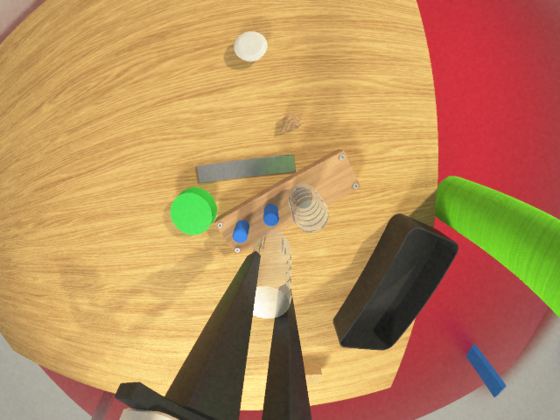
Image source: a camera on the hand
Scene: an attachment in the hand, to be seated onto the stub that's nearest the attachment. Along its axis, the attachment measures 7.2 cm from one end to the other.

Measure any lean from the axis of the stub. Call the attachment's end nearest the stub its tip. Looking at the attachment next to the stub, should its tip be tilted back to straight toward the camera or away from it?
Its tip should be tilted back away from the camera.

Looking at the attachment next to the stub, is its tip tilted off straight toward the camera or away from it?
Its tip is tilted off toward the camera.

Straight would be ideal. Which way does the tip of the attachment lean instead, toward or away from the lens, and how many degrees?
Toward the lens, 5°

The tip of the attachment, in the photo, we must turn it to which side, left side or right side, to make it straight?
left

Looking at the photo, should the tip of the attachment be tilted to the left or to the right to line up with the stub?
To the left.

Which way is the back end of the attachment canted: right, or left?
It's canted left.

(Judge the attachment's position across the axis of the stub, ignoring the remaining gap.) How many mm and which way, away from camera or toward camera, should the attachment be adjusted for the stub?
4 mm toward the camera.

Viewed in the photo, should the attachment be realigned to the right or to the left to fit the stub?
Left

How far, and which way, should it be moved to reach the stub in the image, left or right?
2 mm left

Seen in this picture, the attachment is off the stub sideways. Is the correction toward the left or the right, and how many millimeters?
Toward the left, 2 mm
